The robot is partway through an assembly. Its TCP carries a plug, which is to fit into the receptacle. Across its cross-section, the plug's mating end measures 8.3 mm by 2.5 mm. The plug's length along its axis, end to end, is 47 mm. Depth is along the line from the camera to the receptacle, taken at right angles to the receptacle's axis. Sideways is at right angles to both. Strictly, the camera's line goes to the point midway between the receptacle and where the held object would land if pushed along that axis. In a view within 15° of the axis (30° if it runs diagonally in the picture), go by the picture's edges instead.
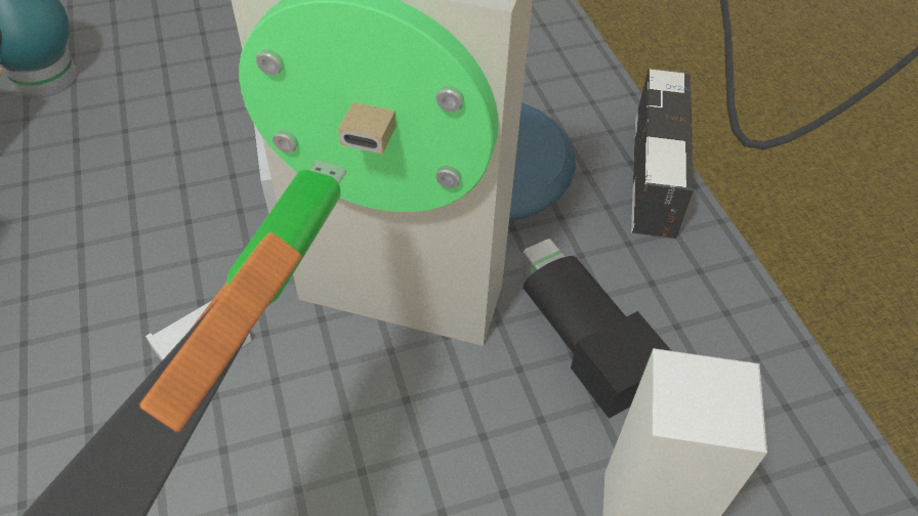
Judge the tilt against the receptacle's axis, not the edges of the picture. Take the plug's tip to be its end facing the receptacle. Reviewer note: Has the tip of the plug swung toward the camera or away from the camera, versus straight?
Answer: The tip has swung 5° away from the camera.
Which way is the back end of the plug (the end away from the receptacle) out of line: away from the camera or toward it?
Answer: Toward it
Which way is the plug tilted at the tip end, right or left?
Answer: Right
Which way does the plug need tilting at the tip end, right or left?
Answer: Left
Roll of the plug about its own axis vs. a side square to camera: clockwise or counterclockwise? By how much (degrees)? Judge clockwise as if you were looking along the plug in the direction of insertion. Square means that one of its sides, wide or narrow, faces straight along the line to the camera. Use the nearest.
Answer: 26° counterclockwise
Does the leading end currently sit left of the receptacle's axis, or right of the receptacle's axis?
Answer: left
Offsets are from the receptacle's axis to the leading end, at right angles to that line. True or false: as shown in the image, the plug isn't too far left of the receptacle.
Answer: False
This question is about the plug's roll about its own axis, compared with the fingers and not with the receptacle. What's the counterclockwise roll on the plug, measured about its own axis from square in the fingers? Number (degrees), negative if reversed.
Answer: 31
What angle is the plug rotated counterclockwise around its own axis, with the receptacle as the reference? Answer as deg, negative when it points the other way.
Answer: -2
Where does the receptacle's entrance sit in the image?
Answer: [360, 141]
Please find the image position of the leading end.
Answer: [331, 166]
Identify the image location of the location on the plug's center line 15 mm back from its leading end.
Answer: [305, 206]
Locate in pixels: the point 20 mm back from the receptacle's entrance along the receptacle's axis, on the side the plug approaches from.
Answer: [331, 197]
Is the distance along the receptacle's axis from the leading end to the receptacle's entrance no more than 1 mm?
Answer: no
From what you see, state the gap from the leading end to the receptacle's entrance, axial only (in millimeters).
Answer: 10.8
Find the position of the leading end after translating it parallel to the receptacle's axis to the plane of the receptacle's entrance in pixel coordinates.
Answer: [347, 137]
